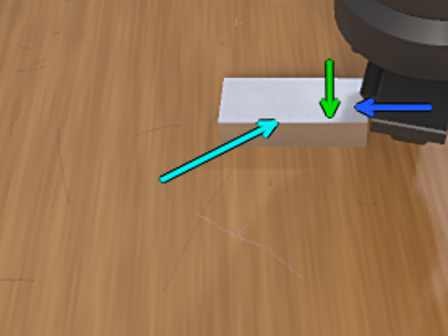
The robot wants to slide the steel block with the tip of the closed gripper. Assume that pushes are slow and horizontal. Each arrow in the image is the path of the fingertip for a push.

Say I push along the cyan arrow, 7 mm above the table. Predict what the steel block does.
It slides, and turns clockwise by about 25° (seen from above).
